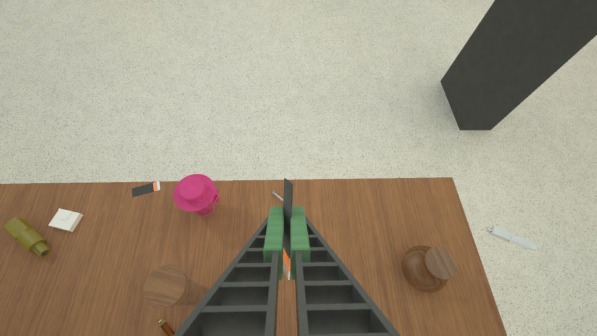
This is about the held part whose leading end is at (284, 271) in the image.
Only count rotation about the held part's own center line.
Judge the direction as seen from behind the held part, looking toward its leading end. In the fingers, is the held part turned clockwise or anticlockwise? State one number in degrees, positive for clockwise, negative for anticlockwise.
-12
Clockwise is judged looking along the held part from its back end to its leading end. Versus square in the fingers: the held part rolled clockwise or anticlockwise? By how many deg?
12° anticlockwise
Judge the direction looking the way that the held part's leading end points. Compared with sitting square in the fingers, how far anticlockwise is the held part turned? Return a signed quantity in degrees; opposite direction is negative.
12
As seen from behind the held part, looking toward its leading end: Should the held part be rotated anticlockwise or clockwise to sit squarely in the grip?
Clockwise
